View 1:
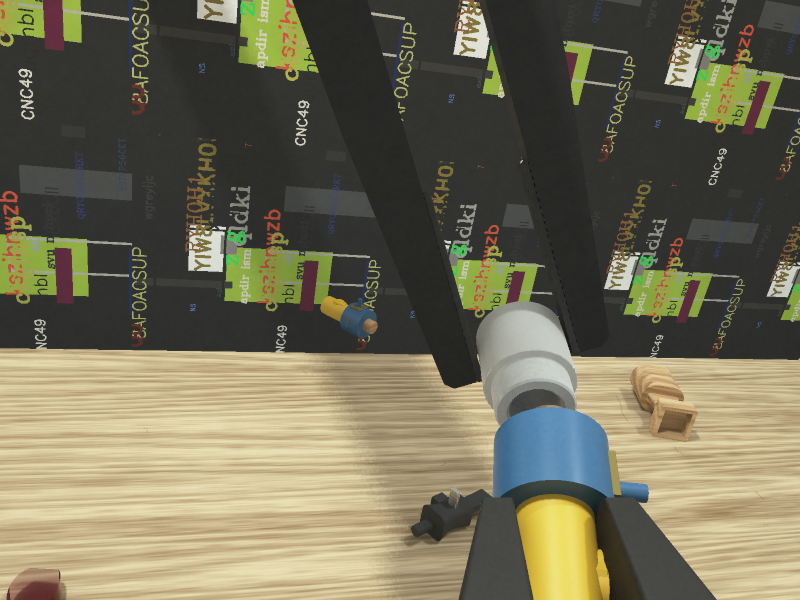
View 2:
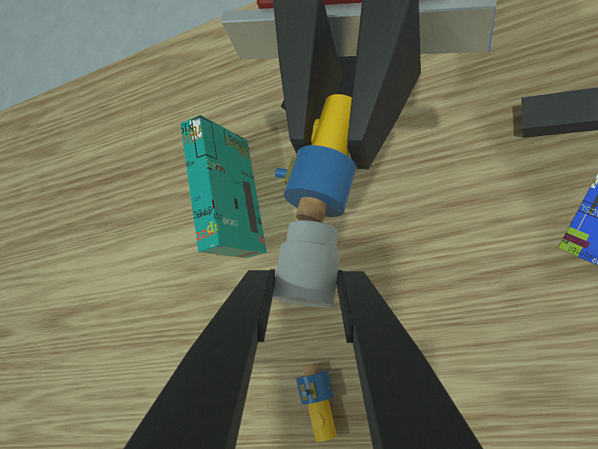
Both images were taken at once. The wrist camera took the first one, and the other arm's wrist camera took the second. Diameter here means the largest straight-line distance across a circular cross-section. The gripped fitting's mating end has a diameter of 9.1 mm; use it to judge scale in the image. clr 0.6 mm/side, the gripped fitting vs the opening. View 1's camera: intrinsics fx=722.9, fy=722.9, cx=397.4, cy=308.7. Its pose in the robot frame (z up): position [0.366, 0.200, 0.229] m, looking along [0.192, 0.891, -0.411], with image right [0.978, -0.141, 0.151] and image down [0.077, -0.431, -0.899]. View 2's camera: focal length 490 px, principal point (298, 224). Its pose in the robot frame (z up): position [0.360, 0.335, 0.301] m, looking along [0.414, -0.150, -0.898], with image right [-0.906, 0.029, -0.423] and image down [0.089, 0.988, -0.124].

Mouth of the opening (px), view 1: (535, 410)
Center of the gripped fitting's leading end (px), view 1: (548, 420)
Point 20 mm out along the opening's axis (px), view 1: (554, 491)
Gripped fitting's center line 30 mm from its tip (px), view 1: (556, 562)
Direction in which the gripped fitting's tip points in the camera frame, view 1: [0.12, -0.64, 0.76]
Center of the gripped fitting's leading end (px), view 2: (308, 220)
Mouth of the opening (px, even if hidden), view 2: (313, 227)
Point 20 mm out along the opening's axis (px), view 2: (322, 170)
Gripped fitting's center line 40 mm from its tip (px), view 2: (340, 116)
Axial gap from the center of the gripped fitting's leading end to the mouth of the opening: 2.4 mm
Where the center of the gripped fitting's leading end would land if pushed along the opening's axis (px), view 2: (307, 227)
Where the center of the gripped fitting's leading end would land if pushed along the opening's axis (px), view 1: (546, 411)

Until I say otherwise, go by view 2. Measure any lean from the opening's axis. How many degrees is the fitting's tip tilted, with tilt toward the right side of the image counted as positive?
-8.0°

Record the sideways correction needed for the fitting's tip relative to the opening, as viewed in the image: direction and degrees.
Right, 8.0°

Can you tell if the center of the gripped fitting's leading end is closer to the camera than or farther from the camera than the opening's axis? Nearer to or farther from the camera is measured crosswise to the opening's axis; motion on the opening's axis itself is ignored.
Farther

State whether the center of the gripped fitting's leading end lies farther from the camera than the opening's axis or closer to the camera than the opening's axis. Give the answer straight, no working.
Farther

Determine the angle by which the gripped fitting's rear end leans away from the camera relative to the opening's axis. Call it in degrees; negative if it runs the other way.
3.3

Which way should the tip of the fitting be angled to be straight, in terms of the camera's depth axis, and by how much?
Away from the camera, 3.3°

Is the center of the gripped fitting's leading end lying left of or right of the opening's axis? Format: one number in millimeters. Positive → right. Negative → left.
-2.0

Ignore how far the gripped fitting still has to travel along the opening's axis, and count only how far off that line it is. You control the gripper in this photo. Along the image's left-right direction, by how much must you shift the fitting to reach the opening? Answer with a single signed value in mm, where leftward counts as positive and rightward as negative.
-2.0 mm
